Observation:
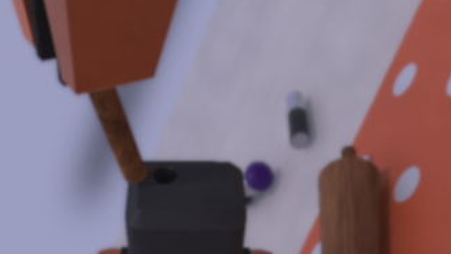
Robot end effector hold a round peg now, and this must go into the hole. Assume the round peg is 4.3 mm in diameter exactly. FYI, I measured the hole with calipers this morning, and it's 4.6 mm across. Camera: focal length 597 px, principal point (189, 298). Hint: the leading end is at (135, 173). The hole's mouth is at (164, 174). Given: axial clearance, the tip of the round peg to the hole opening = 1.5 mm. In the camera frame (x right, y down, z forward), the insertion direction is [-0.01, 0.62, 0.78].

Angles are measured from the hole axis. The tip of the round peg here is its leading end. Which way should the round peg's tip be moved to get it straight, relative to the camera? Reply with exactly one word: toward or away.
toward
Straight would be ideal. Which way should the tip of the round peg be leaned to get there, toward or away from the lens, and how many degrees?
Toward the lens, 12°
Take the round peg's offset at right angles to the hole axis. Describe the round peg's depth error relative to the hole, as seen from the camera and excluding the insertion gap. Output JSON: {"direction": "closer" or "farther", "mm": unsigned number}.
{"direction": "closer", "mm": 1}
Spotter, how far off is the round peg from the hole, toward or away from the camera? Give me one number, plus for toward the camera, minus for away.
+1 mm
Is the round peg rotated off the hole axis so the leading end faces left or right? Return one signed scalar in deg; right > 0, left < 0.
11
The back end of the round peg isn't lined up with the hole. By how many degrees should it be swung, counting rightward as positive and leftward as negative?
+11°
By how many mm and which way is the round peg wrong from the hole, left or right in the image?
5 mm left
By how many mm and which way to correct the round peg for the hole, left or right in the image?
5 mm right
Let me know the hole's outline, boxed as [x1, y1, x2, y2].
[151, 166, 176, 182]
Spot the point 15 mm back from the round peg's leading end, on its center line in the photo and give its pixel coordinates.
(111, 114)
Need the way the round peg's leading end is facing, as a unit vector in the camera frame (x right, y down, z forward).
[0.17, 0.43, 0.89]
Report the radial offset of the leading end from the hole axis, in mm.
5 mm
